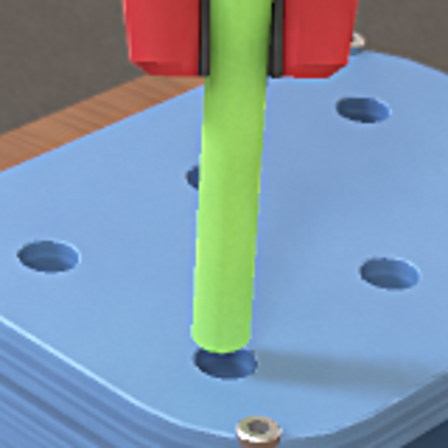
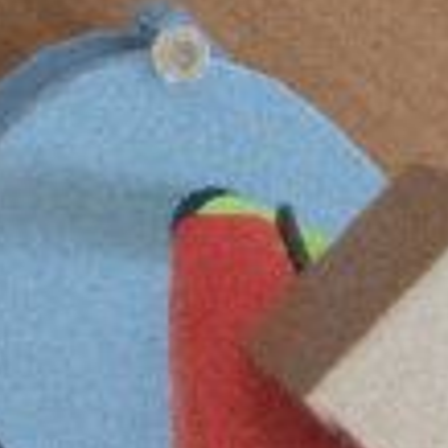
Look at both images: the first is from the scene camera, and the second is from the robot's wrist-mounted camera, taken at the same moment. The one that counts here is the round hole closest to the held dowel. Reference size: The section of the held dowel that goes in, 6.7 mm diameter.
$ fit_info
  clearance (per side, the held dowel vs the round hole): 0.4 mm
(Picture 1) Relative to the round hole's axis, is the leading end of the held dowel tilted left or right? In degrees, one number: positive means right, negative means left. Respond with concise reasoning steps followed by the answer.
Leading end at (220, 339)
30 mm back along its center line: (233, 116)
If it were straight, that would be at (242, 111)
The difference has a component of 8.6 px left
At about 9.17 px/mm, that's 8.6 / 9.17 = 0.9 mm
Its tail end leans asin(0.9 / 30) = 2° that way, so its leading end points right
Answer: 2
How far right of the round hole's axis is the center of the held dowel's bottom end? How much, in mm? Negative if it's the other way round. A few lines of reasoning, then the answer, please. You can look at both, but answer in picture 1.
Leading end at (220, 339), round hole at (225, 360)
Gap along the axis ≈ 2.9 mm
Pushed straight in, it lands at (218, 360)
Its miss has a component of 6.9 px left
Scale that way ≈ 8.57 px/mm
Offset = 6.9 / 8.57 = 0.8 mm
Answer: -0.8
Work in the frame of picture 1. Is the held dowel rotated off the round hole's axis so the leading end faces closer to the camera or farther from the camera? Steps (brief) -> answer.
If it were straight, the held dowel would be seen about 57° from end-on
It's seen about 54° from end-on
Its tail end leans 57 - 54 = 3° closer to the camera, so its leading end points farther from the camera
Answer: farther
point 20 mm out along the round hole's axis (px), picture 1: (240, 212)
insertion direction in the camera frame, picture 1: [-0.07, 0.82, 0.57]
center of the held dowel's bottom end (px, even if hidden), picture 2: (228, 235)
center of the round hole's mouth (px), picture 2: (213, 231)
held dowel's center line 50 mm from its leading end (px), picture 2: (391, 332)
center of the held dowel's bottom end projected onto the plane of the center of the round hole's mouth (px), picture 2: (223, 230)
